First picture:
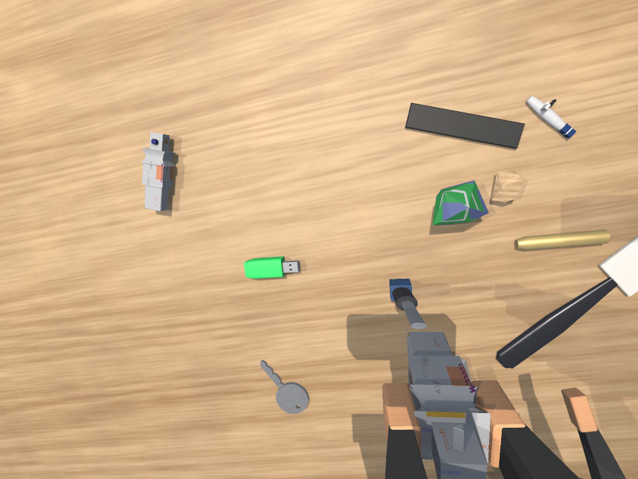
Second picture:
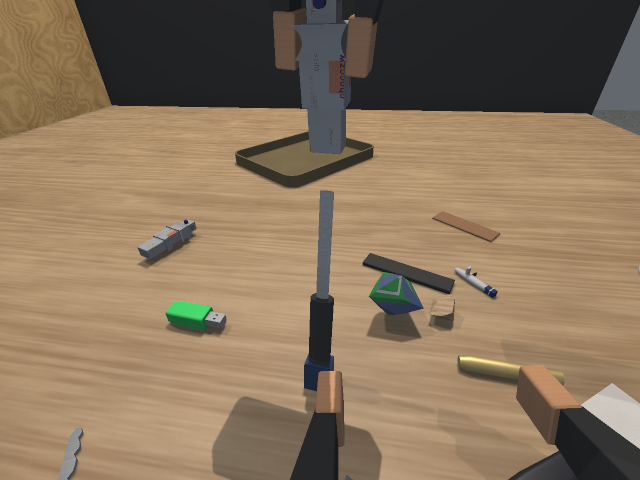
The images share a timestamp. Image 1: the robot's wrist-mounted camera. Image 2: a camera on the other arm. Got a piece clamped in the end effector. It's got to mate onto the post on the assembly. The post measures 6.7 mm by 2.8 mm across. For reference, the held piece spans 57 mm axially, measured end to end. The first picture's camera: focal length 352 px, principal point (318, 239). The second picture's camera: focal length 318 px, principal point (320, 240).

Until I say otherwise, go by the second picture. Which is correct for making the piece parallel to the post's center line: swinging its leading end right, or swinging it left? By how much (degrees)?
4° left

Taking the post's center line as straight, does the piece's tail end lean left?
Yes

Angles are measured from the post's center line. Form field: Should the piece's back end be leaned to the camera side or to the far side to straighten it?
The back end should be leaned 15° to the far side.

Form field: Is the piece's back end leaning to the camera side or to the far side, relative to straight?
The back end leans 15° to the camera side.

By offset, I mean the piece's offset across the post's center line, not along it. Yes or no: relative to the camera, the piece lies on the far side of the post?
No

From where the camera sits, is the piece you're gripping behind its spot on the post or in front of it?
In front
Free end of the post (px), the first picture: (418, 325)
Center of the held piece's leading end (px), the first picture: (425, 343)
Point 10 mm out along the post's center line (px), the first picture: (421, 331)
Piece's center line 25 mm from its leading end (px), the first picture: (437, 386)
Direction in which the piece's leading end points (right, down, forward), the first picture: [0.14, -0.26, 0.95]
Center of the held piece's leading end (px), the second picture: (327, 148)
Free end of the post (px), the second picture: (327, 191)
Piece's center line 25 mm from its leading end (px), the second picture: (326, 85)
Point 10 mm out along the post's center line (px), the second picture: (328, 169)
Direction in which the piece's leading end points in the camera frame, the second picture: [0.04, 0.79, 0.62]
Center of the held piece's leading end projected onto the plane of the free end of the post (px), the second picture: (326, 192)
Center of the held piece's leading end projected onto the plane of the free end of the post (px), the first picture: (419, 330)

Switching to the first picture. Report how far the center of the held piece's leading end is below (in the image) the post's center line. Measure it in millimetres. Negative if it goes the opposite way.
2
